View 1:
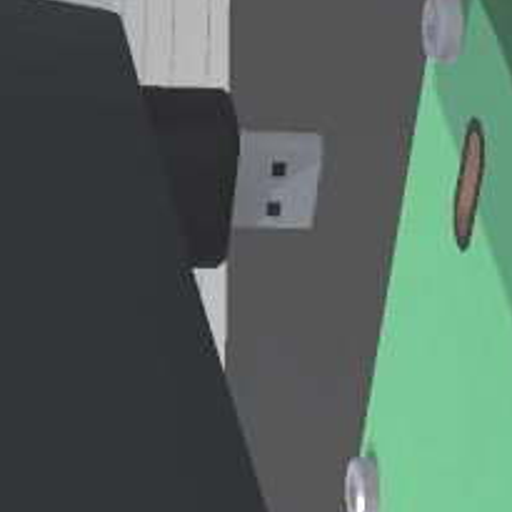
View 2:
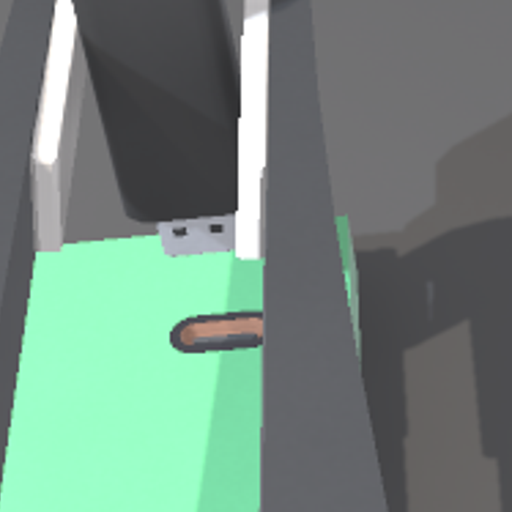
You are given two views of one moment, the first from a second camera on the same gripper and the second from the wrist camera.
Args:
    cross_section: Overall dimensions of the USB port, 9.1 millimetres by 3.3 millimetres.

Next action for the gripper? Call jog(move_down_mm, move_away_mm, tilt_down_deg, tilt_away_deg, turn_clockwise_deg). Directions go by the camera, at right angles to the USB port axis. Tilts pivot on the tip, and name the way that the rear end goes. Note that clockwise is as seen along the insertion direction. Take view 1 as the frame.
jog(-0.1, 0.2, 0, 0, 0)

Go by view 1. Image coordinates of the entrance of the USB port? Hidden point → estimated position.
(468, 184)

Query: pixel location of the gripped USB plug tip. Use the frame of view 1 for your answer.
(316, 181)

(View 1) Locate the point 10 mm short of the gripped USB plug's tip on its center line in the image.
(187, 177)

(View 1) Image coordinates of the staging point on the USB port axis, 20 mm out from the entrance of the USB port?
(211, 176)

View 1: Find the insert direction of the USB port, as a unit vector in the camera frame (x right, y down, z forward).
[1.00, 0.03, 0.02]

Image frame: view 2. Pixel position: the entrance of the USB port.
(223, 331)

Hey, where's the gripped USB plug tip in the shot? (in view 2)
(204, 247)

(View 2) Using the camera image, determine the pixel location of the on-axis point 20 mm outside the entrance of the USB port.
(190, 183)

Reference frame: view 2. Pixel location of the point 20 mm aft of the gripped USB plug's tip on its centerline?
(169, 89)

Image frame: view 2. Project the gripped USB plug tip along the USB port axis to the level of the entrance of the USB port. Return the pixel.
(223, 333)

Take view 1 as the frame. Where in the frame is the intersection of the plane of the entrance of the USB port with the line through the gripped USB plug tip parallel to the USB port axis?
(469, 186)
